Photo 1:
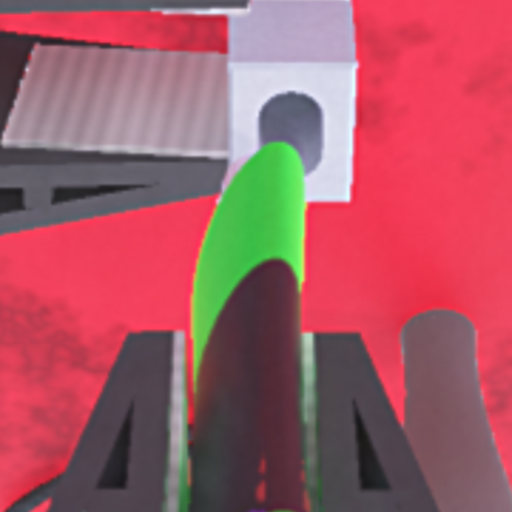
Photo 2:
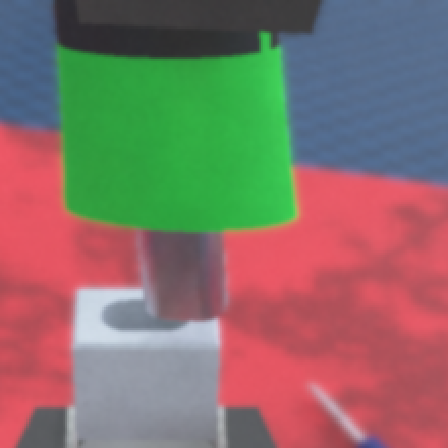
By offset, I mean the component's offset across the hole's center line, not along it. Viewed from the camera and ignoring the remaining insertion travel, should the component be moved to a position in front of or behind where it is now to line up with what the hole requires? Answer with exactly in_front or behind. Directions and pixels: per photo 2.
behind
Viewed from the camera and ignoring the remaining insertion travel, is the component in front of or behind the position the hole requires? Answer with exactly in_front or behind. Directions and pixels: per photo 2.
in_front
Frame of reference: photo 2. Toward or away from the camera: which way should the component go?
Away from the camera
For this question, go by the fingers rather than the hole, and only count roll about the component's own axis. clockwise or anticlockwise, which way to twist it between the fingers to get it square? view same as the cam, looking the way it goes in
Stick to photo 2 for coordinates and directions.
anticlockwise
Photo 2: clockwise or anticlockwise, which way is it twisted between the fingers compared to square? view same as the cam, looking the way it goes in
clockwise
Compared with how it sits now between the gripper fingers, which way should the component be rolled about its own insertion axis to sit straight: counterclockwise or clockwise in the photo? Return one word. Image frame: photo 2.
counterclockwise
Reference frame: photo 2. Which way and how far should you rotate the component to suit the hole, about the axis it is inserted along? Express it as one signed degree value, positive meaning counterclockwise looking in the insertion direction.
+15°
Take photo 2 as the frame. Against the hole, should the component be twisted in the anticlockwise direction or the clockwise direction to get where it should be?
anticlockwise
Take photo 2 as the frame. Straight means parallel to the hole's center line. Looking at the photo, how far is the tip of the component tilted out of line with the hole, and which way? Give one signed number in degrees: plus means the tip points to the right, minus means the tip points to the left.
5°
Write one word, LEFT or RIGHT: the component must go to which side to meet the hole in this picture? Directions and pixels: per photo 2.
LEFT
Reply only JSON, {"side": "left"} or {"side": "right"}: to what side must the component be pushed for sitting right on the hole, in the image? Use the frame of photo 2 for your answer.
{"side": "left"}
